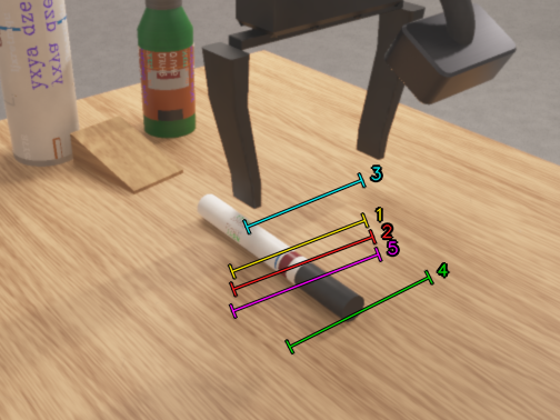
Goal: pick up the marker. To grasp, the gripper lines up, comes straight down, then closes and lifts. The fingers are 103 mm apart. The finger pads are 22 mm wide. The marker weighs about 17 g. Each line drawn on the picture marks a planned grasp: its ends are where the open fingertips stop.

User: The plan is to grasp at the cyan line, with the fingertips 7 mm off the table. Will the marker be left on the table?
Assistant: Yes
